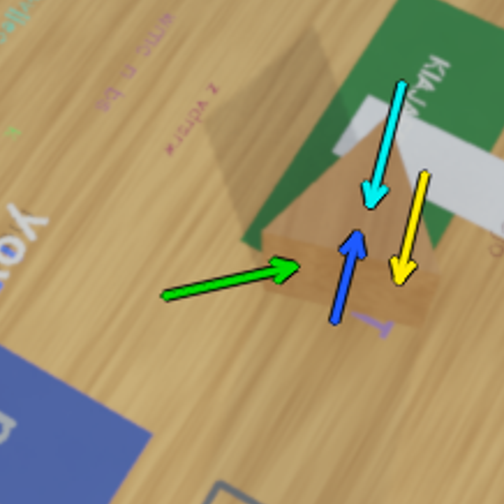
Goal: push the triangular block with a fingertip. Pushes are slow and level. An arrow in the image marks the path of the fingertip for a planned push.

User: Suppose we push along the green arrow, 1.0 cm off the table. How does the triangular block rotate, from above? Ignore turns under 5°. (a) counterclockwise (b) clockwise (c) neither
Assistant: c
